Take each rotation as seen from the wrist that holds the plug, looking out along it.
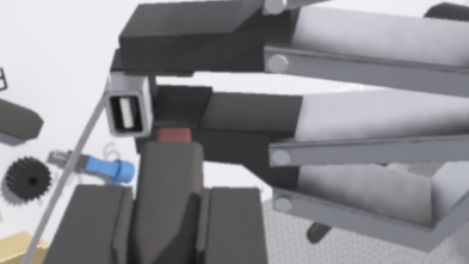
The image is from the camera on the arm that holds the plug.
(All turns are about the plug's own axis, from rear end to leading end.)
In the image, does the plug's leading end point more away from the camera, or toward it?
away
